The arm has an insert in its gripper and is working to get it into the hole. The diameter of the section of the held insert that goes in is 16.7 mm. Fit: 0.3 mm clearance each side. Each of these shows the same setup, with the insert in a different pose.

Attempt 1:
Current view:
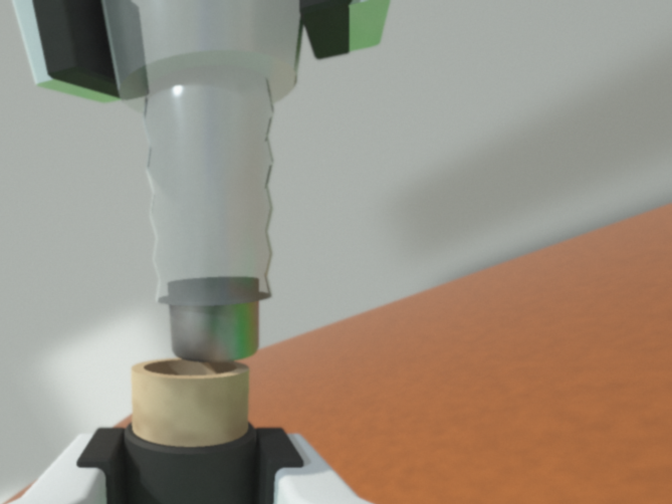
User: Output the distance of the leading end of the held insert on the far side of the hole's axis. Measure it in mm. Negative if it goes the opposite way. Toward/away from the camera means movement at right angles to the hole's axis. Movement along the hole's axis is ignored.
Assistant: 3.1

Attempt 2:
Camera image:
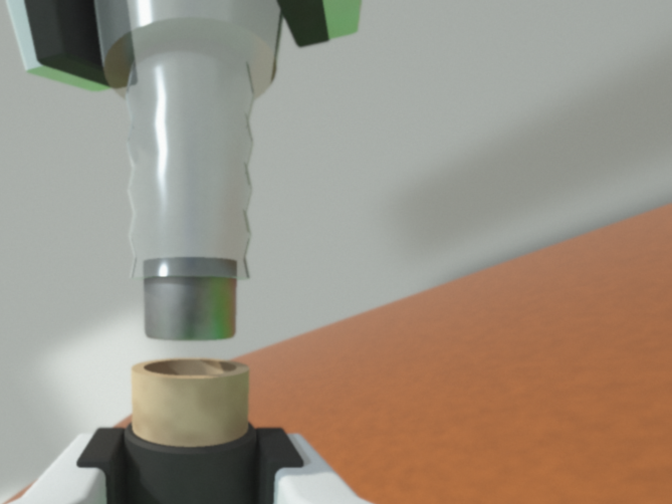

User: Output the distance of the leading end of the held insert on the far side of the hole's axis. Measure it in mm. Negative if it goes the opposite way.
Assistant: 0.0

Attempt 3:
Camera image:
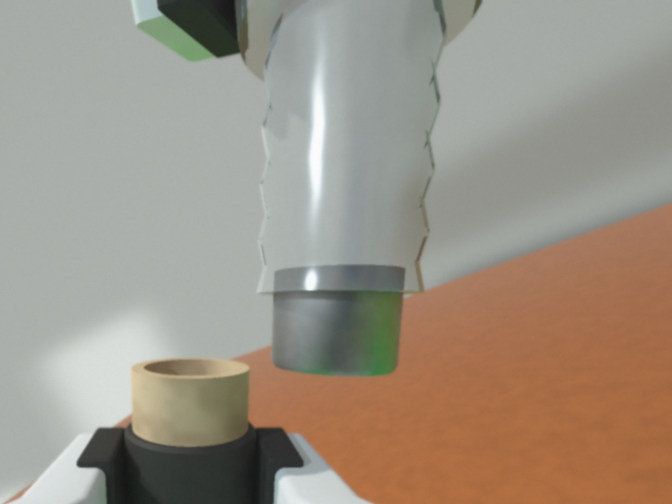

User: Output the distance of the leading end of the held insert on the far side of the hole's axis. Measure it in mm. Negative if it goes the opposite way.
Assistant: -13.4

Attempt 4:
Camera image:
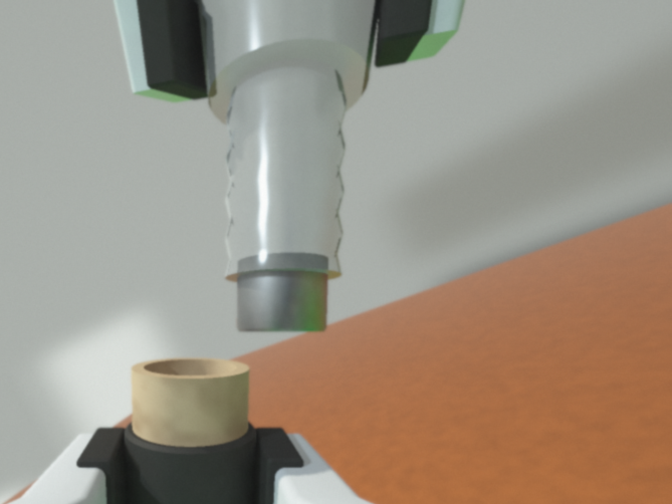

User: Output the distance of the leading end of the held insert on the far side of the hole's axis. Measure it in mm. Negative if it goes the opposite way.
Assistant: 5.2

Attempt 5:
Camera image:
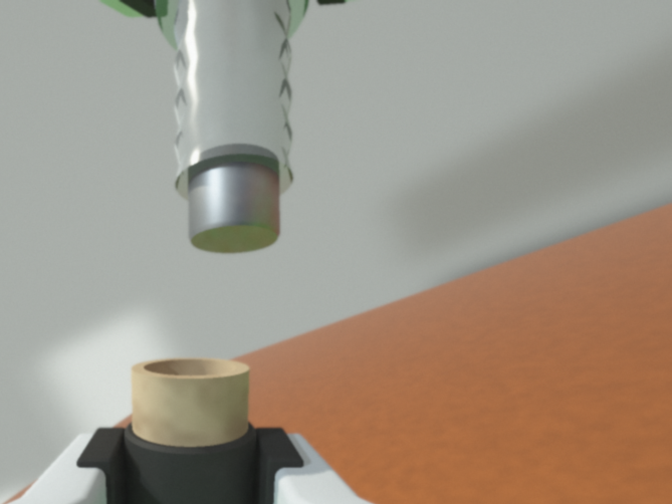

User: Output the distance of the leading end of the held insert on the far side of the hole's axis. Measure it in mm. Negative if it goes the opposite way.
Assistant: 3.3

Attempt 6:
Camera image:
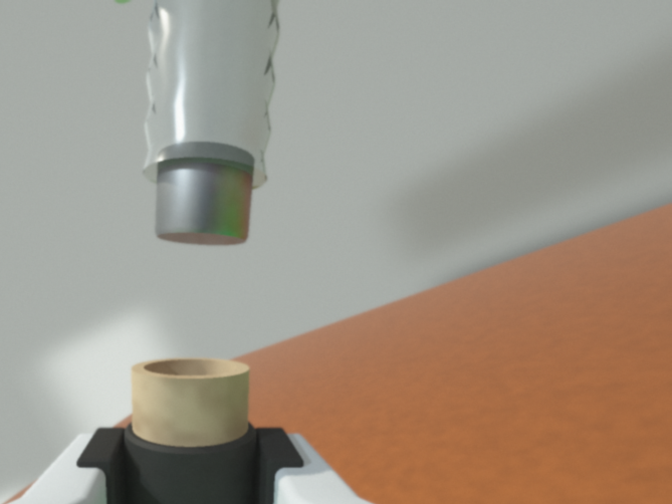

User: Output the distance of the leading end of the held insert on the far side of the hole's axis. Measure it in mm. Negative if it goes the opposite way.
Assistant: 0.9

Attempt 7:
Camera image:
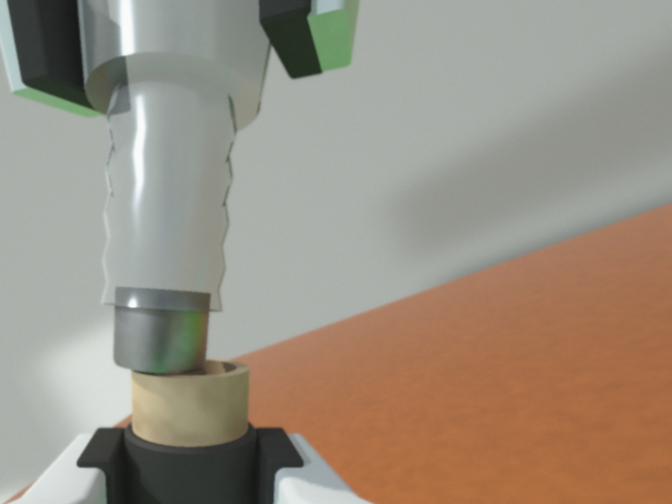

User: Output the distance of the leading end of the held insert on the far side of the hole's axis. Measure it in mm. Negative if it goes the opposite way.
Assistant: -1.5
